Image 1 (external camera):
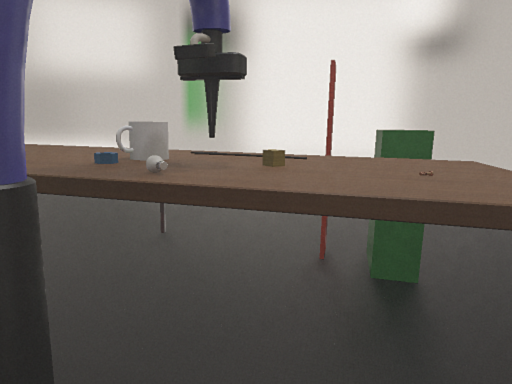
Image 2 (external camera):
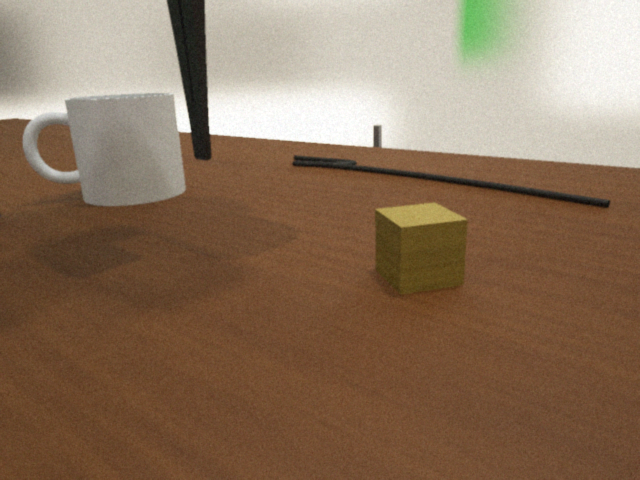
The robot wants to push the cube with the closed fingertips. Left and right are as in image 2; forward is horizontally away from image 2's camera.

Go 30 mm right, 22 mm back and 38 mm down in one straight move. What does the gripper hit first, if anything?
Nothing
